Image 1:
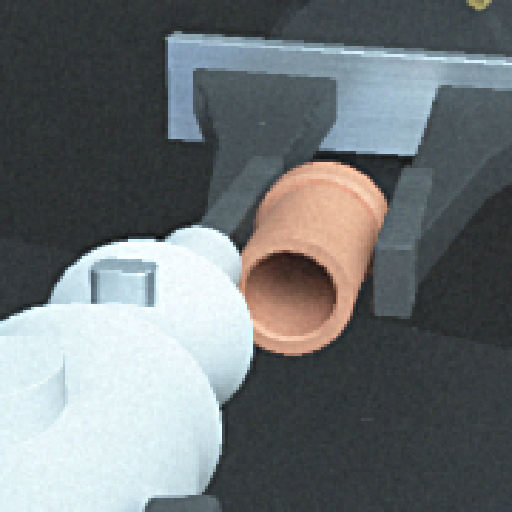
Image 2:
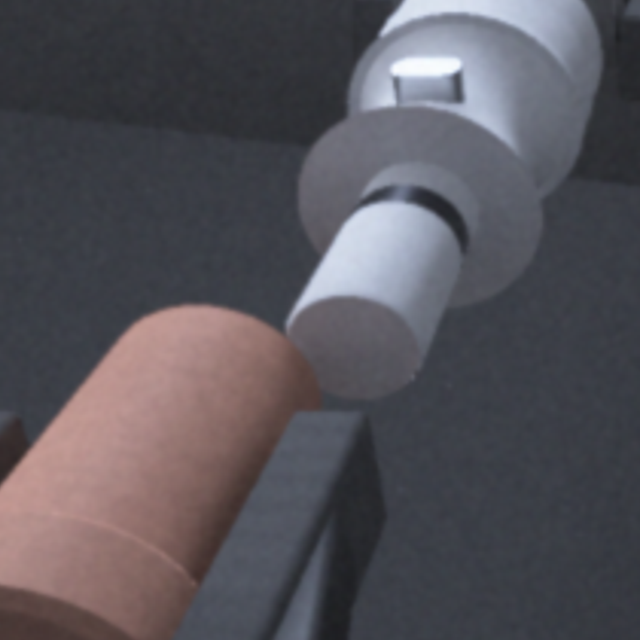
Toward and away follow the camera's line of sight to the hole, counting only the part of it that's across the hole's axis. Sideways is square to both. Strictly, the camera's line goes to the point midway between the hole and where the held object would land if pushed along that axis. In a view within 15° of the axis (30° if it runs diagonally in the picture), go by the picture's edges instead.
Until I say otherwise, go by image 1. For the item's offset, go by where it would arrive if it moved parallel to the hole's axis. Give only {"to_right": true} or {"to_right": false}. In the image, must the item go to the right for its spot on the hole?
{"to_right": true}
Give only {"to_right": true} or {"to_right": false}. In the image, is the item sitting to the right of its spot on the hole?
{"to_right": false}
